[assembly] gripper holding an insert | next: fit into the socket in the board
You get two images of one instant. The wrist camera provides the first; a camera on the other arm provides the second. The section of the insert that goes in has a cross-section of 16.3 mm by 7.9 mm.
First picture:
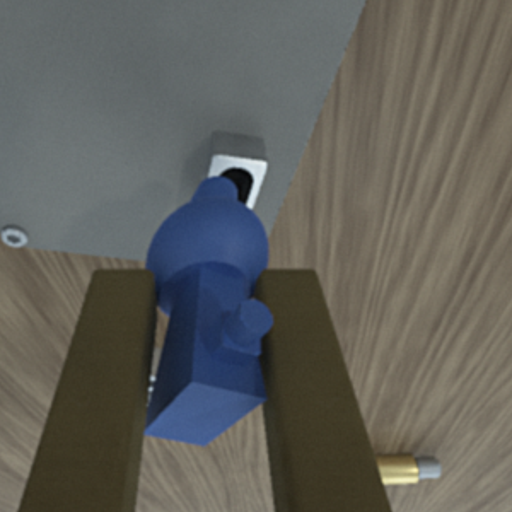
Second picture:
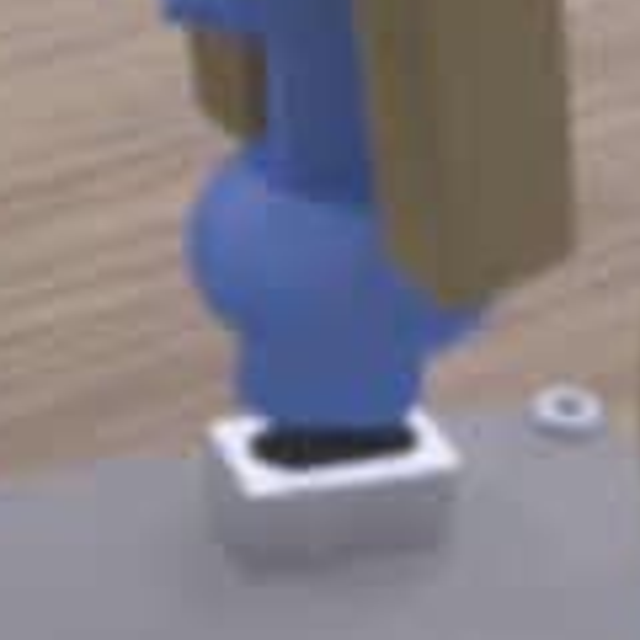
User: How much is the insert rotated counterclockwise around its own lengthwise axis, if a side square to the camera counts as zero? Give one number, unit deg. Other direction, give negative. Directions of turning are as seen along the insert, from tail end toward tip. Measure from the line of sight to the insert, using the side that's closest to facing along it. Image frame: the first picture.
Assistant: -22
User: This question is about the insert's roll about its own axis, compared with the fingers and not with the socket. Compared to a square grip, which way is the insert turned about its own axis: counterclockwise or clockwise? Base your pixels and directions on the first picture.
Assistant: clockwise
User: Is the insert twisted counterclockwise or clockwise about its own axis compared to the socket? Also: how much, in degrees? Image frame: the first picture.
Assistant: 13° clockwise
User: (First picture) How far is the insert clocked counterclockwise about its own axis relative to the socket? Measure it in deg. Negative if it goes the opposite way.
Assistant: -13
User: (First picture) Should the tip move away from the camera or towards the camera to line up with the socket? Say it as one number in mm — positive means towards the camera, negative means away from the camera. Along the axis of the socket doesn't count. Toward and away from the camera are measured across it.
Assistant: -5.9
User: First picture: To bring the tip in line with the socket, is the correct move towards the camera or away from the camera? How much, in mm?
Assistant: 5.9 mm away
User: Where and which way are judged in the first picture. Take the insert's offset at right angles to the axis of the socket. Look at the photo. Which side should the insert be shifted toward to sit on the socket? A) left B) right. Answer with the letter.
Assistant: B
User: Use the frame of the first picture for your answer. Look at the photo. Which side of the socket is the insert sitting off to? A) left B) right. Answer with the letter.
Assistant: A
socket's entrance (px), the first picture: (230, 196)
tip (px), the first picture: (208, 205)
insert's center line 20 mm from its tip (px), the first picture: (204, 282)
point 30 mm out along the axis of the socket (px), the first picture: (238, 305)
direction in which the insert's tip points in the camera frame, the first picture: [0.03, -0.79, 0.61]
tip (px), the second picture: (325, 400)
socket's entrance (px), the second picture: (334, 442)
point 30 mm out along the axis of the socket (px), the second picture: (369, 141)
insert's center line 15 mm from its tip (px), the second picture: (348, 249)
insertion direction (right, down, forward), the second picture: [-0.08, 0.87, 0.48]
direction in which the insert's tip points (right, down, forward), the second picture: [-0.12, 0.85, 0.51]
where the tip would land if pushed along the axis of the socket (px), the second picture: (315, 486)
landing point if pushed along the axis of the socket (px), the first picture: (207, 177)
